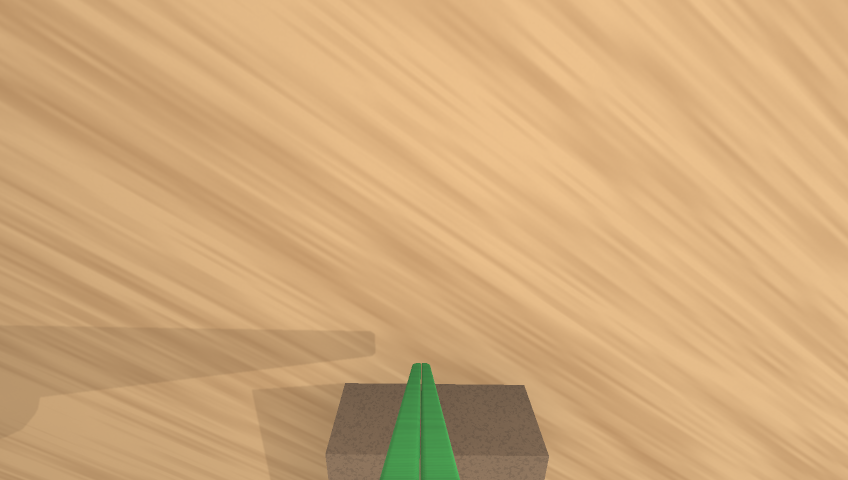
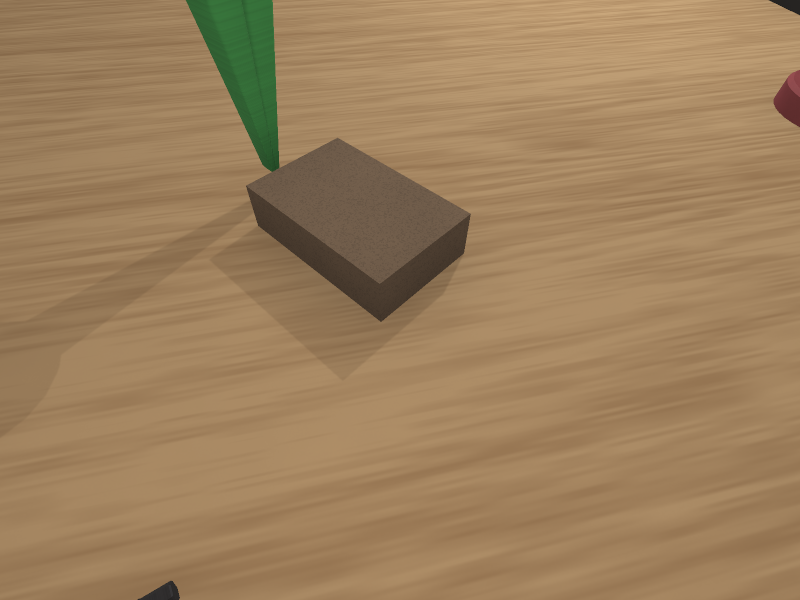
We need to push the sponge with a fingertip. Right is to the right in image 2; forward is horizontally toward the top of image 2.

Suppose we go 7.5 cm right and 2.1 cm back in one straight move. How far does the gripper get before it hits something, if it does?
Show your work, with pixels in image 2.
Path of the gripper's tip: (271, 168) to (391, 190)
Height above the table: 1.7 cm to 1.7 cm
After 1.6 cm, a finger hits the sponge at (297, 159).
Answer: About 1.6 cm
